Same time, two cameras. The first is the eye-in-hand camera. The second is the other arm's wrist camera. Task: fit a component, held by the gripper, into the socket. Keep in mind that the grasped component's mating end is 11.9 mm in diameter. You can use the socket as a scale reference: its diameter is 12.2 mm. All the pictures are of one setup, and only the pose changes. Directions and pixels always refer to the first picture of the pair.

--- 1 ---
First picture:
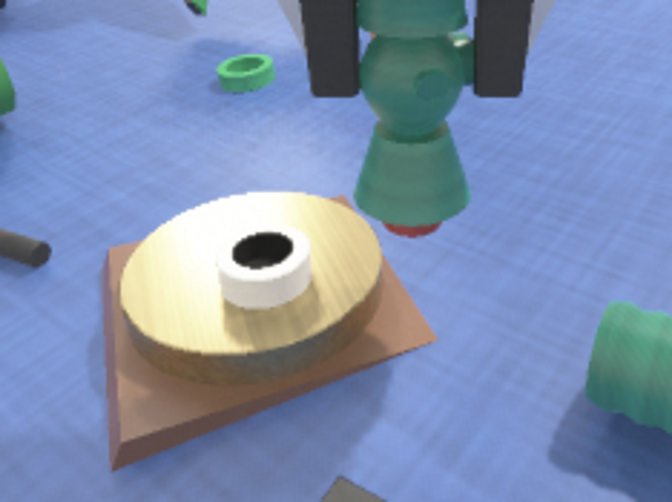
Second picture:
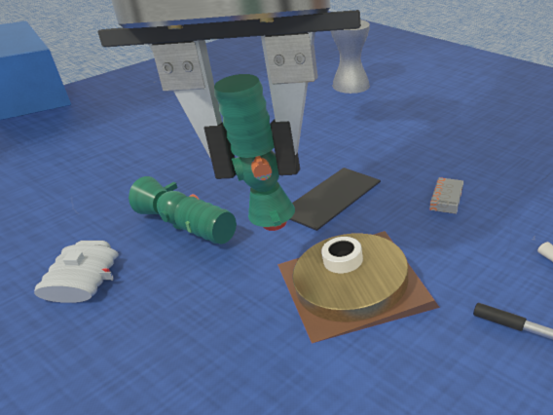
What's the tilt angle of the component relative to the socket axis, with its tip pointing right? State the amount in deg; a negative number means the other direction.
0
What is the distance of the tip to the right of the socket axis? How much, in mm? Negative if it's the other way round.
29.7
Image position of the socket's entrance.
(262, 249)
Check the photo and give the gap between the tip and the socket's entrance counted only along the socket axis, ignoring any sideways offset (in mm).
11.7 mm

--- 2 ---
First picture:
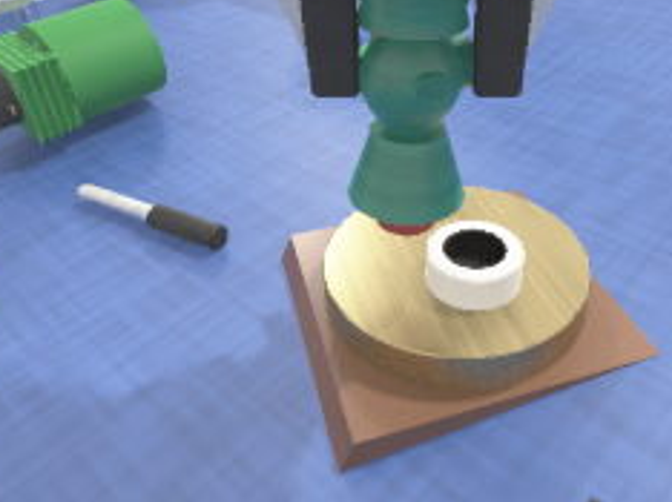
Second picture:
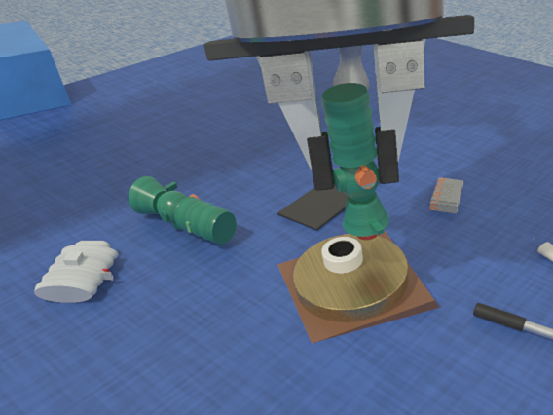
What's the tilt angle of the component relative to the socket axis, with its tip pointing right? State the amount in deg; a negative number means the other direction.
-2
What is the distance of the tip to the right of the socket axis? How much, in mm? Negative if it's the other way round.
-13.5
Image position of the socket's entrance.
(474, 248)
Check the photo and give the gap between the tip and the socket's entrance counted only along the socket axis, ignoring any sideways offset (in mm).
7.5 mm

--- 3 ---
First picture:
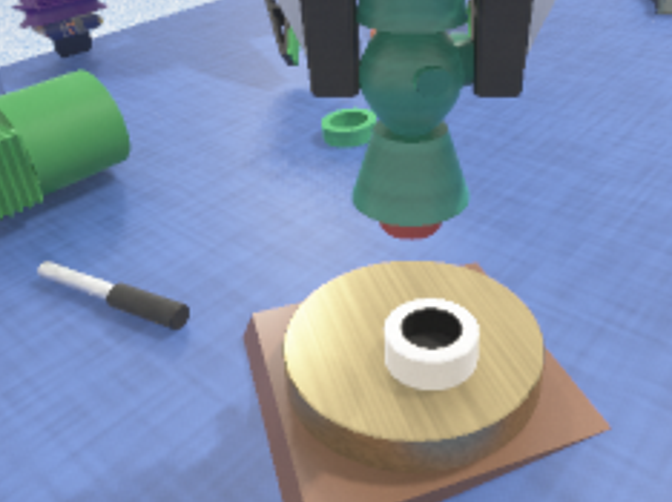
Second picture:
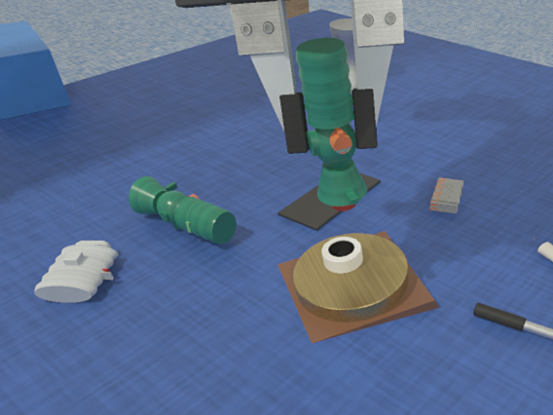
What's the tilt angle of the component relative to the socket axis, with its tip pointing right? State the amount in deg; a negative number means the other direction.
0
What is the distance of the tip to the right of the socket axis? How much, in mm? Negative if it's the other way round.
-4.4
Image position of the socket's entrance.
(431, 327)
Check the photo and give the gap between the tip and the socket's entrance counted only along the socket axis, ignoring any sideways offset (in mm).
24.7 mm

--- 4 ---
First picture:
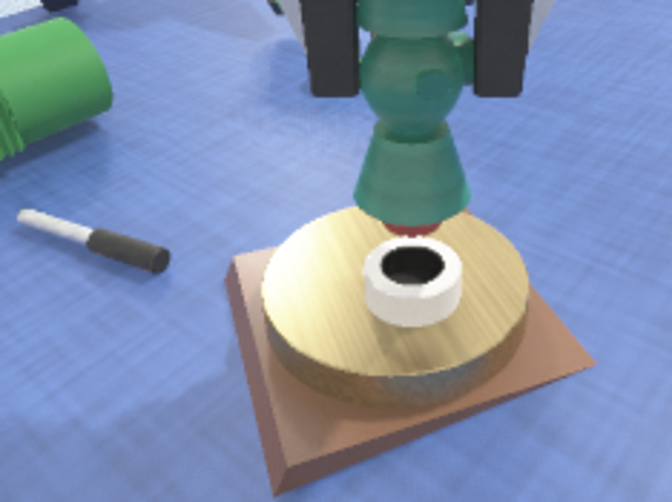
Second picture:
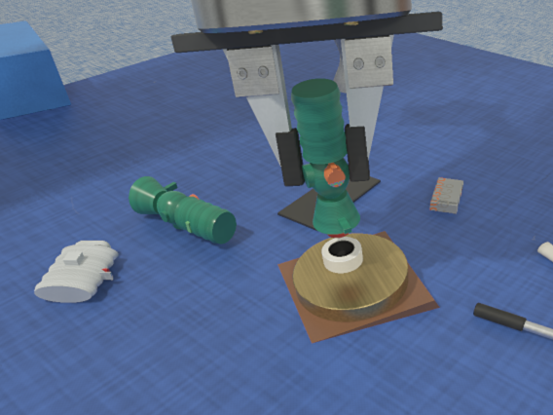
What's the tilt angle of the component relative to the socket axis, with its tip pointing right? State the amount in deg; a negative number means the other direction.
0
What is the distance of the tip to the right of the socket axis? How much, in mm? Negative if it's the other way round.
0.0
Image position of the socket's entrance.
(412, 264)
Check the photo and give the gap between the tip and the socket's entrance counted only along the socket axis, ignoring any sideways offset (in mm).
10.5 mm

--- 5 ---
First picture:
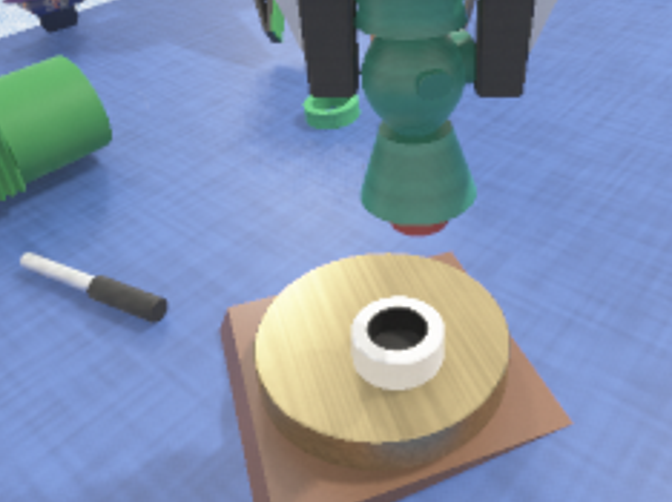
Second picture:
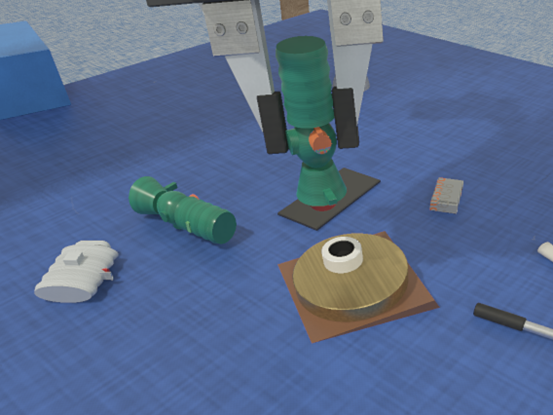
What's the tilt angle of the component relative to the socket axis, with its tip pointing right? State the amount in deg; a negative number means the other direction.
2
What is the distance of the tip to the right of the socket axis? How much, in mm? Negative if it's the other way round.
4.5
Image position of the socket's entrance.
(397, 327)
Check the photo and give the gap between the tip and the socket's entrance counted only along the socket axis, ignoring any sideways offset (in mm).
26.4 mm
